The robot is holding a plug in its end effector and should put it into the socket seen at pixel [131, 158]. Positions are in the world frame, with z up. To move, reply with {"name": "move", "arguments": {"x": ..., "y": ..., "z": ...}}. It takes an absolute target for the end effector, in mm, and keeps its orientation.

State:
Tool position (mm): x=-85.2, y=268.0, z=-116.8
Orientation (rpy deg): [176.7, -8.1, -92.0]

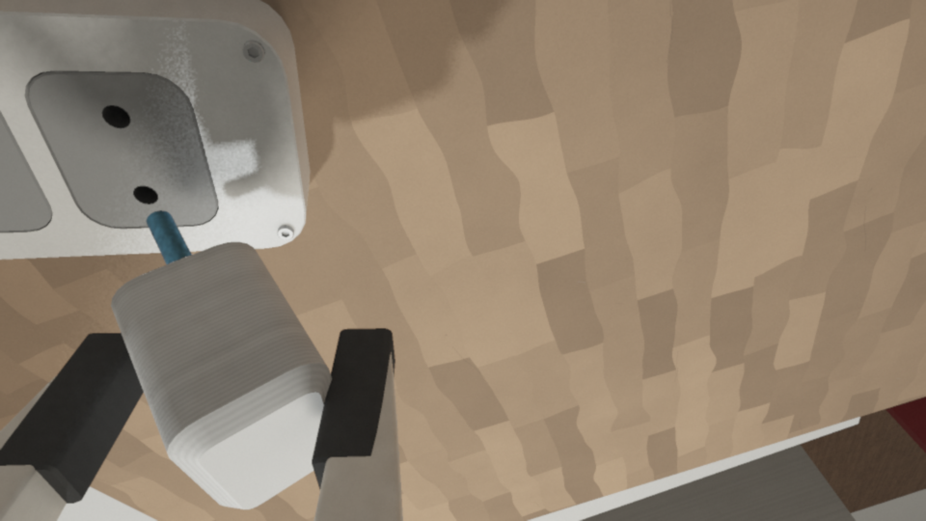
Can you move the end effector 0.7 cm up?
{"name": "move", "arguments": {"x": -85.2, "y": 268.0, "z": -109.8}}
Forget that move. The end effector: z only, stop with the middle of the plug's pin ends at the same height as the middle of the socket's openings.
{"name": "move", "arguments": {"x": -85.2, "y": 268.0, "z": -137.6}}
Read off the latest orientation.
[176.7, -8.1, -92.0]
